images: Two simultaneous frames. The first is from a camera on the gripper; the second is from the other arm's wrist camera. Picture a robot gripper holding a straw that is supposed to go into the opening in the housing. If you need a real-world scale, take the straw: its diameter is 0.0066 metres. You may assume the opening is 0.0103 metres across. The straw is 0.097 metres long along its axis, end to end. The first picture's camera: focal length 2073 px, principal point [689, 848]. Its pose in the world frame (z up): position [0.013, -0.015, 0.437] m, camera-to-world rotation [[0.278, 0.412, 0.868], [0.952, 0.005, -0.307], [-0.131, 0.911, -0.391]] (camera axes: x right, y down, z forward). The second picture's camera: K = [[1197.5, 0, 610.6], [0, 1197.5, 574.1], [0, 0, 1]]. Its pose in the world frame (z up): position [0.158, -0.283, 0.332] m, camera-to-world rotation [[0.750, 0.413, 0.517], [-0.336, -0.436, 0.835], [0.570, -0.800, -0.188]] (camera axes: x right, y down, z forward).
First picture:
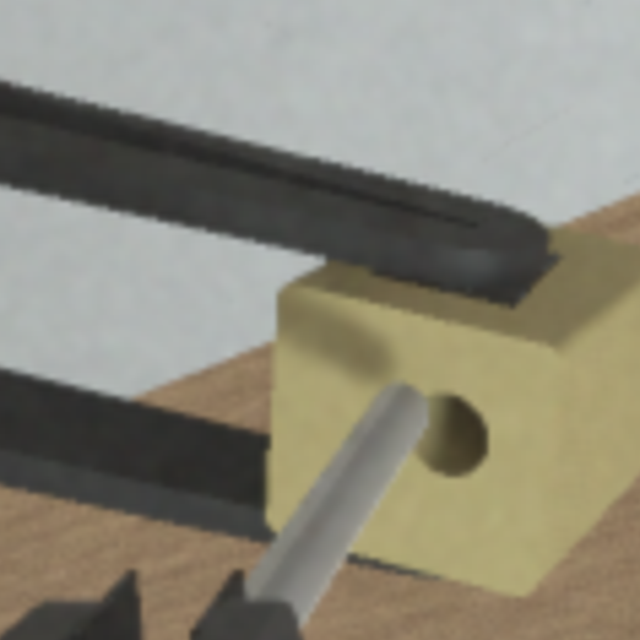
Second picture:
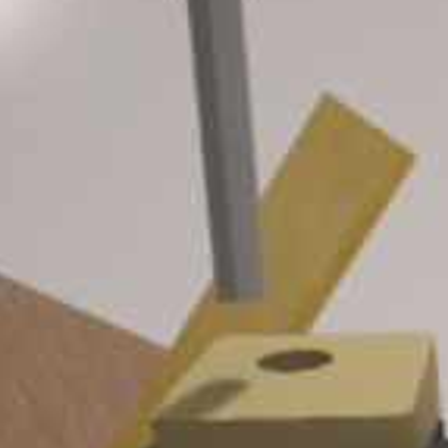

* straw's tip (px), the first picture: [401, 410]
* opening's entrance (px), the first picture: [448, 435]
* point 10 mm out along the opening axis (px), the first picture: [416, 461]
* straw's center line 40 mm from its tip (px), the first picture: [309, 550]
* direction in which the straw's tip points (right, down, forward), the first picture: [0.11, -0.52, 0.85]
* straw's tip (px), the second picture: [242, 300]
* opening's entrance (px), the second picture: [295, 360]
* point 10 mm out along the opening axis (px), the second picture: [285, 287]
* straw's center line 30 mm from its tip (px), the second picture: [219, 52]
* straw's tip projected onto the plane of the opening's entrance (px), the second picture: [252, 367]
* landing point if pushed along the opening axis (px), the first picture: [431, 388]
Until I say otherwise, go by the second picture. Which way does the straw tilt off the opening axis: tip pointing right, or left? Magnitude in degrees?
left, 3°
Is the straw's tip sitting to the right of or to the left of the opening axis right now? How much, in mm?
left, 5.7 mm
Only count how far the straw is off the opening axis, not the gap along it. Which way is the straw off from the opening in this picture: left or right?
left
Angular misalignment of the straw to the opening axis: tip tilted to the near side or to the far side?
near side
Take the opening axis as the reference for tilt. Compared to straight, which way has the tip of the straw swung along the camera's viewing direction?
Toward the camera
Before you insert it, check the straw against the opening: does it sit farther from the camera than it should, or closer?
Closer
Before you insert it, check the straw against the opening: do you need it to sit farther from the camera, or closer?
Farther
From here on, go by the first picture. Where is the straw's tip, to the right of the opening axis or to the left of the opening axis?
left
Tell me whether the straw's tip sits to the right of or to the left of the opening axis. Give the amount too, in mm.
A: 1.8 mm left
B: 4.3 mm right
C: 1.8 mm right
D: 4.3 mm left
A
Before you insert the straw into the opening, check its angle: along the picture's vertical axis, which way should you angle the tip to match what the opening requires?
Down
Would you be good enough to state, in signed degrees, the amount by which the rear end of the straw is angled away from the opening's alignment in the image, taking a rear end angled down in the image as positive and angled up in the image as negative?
+2°
